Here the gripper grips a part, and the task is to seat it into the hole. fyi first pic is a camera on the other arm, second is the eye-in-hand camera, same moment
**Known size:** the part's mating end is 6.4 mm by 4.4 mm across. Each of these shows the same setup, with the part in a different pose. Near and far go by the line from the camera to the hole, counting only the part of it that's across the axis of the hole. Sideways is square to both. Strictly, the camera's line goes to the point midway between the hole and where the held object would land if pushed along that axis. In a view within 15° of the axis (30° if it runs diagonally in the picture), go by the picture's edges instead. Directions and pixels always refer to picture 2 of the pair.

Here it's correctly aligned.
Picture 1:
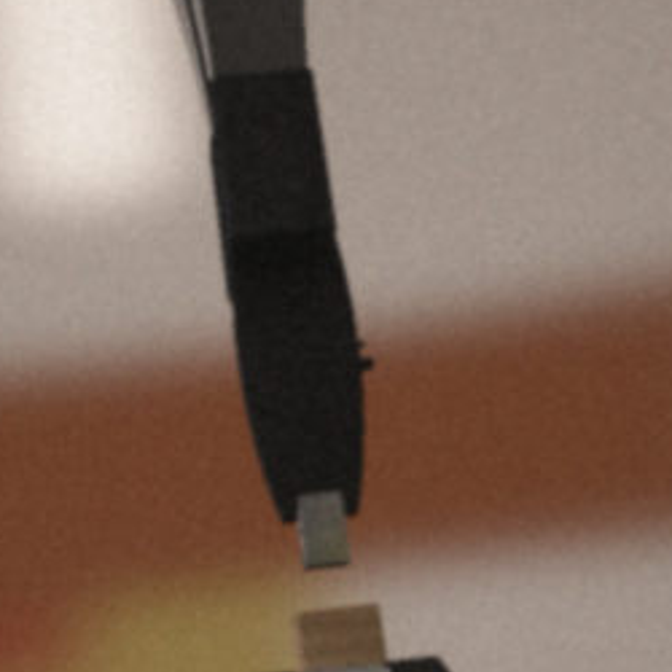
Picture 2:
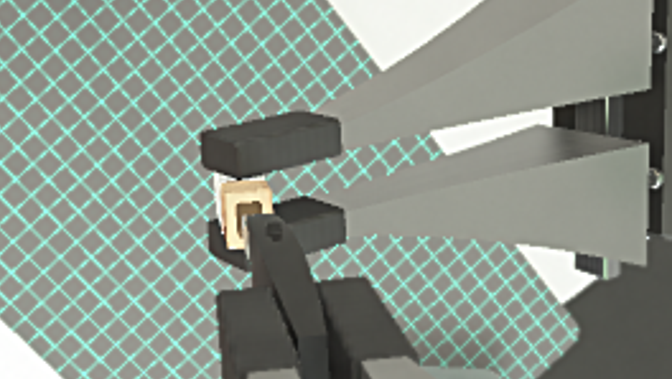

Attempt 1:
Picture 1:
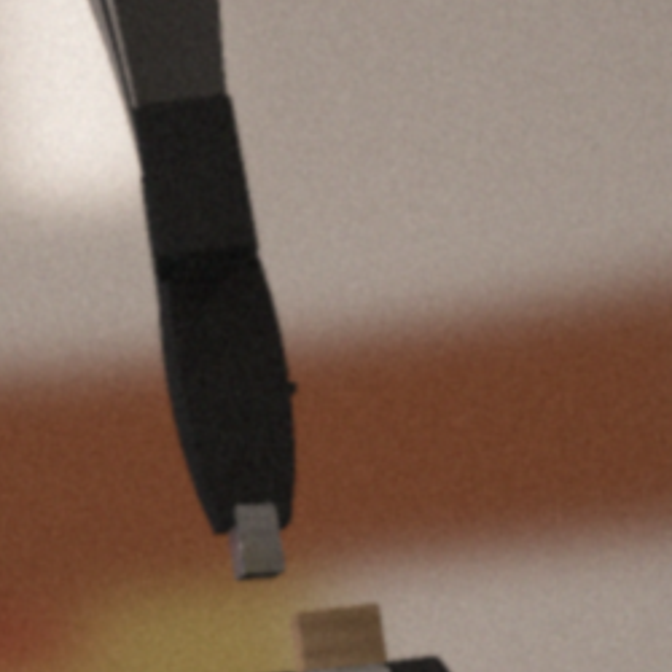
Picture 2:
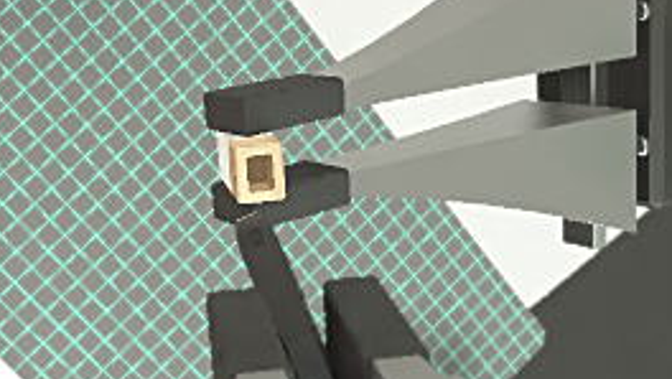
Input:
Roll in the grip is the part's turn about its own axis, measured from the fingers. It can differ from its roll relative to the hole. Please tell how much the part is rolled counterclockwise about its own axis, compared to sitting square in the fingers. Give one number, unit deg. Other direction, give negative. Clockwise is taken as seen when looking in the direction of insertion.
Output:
18

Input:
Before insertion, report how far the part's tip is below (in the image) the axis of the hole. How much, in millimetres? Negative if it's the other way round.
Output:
9

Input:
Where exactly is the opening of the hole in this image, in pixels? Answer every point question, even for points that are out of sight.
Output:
(260, 173)

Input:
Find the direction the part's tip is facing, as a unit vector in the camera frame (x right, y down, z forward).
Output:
[-0.04, -0.24, 0.97]

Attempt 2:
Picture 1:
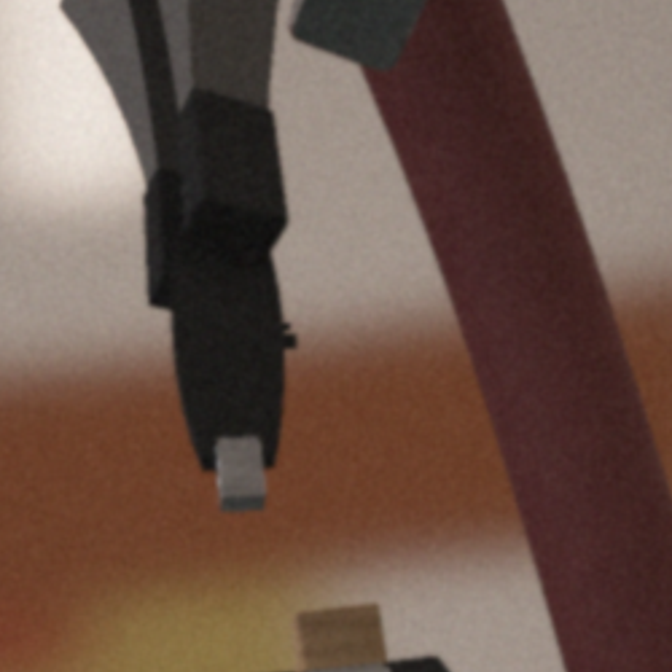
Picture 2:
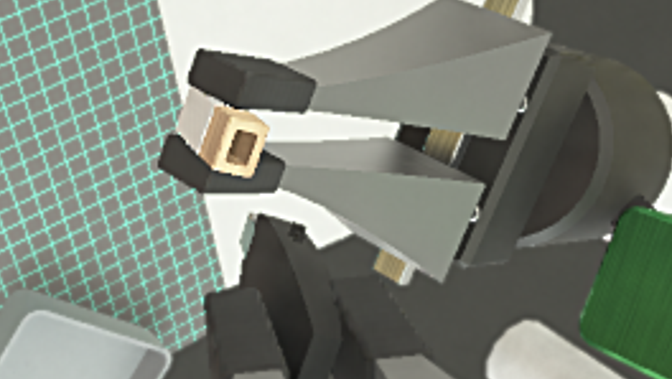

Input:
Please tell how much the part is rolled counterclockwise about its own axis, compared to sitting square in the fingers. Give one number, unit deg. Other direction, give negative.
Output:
-22

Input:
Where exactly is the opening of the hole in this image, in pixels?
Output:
(241, 148)

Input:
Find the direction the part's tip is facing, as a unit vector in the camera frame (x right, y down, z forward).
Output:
[-0.04, -0.24, 0.97]

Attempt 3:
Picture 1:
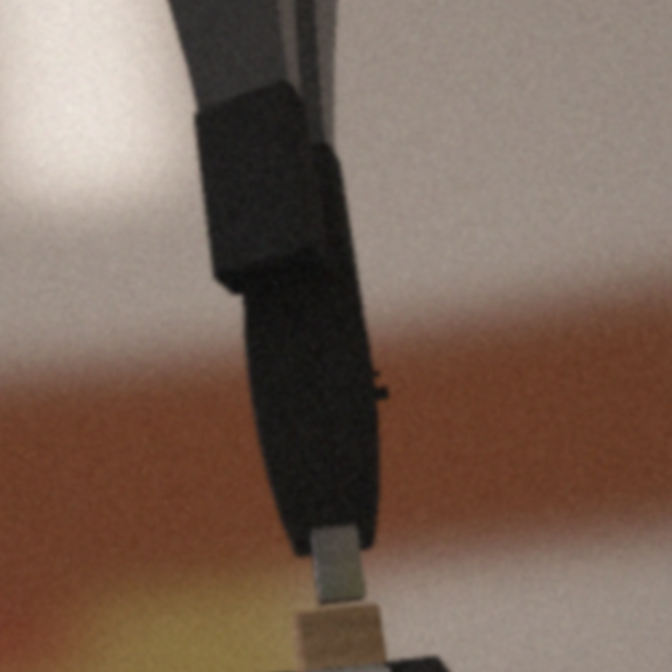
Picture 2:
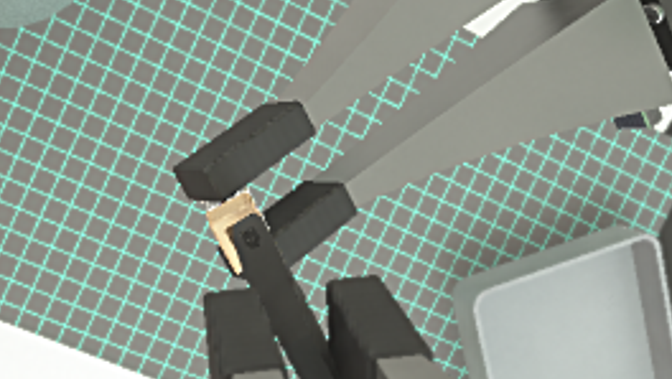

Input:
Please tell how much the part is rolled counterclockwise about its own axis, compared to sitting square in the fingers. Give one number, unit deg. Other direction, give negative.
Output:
23

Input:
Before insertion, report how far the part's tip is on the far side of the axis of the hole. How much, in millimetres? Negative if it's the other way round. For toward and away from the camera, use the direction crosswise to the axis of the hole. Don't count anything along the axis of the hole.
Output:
-1

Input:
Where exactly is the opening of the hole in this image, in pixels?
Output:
(244, 238)

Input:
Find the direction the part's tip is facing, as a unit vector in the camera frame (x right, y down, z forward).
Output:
[-0.04, -0.24, 0.97]
